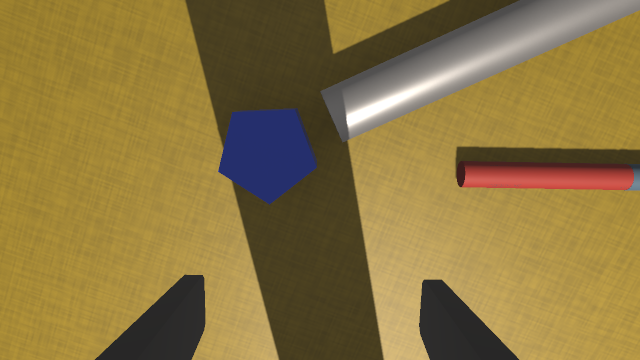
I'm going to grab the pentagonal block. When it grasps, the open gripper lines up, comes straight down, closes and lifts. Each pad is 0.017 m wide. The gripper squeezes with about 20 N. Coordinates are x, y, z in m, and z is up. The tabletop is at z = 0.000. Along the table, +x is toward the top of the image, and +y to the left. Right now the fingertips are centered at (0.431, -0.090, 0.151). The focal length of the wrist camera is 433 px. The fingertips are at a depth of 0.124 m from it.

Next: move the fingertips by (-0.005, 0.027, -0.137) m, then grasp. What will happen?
It slips out as the fingers close.

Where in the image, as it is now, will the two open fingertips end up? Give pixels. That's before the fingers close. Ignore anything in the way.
(218, 202) and (322, 204)

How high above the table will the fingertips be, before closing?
0.014 m

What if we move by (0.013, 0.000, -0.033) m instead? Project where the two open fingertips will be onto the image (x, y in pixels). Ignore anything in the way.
(227, 222) and (400, 225)
